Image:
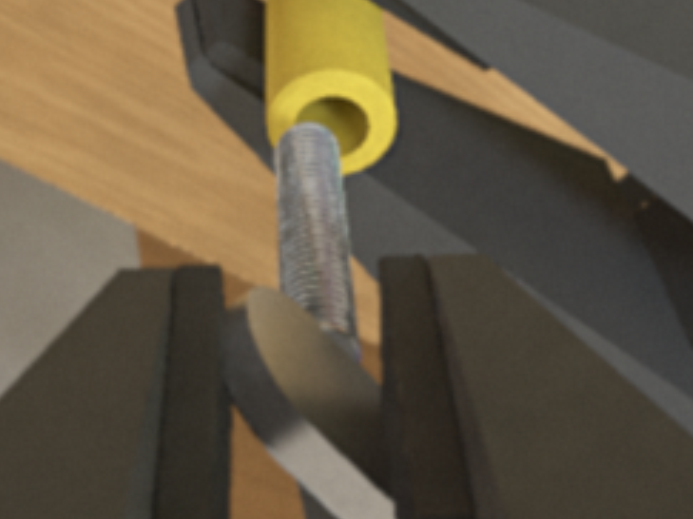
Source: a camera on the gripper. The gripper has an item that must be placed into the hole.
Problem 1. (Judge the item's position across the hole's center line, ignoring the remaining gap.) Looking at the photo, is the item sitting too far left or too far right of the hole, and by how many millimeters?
Too far left, 1.6 mm
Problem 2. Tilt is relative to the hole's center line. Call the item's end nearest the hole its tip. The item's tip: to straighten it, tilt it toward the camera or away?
Toward, by 9°.
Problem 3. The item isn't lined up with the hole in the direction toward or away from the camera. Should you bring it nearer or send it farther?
Farther
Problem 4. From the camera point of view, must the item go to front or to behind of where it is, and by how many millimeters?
To behind, 2.1 mm
